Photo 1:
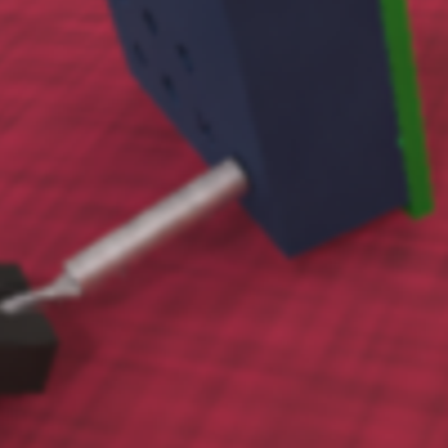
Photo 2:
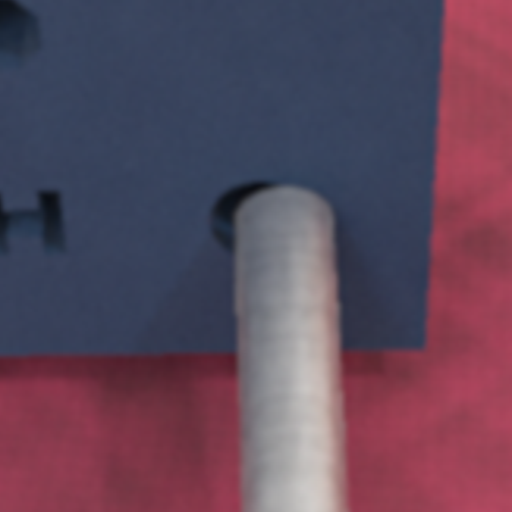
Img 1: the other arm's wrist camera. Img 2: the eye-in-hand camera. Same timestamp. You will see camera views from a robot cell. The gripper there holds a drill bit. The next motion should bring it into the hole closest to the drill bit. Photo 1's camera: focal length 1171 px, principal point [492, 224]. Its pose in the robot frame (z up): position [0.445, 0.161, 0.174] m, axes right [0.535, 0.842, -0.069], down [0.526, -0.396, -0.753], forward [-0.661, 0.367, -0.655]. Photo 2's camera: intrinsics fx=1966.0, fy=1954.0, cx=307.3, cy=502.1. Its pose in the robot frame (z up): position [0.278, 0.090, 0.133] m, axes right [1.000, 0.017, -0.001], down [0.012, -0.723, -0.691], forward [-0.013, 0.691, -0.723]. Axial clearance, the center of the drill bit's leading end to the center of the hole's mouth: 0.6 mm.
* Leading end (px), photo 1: [243, 173]
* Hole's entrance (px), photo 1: [243, 172]
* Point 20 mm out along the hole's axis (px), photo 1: [141, 216]
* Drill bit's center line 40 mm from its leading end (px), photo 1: [48, 297]
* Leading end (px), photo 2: [284, 213]
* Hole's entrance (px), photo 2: [258, 221]
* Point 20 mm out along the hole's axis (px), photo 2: [258, 407]
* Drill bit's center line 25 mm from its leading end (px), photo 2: [294, 497]
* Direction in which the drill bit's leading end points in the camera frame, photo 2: [-0.03, -0.84, 0.55]
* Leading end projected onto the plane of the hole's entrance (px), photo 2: [284, 208]
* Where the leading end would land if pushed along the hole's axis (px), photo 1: [246, 172]
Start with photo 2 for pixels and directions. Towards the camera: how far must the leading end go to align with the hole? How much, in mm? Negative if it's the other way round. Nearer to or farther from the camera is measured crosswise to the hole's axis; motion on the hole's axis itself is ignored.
-1
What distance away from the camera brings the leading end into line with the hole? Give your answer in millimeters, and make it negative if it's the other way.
1
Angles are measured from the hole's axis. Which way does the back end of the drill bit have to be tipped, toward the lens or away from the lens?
Toward the lens
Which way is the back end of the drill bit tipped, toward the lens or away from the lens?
Away from the lens
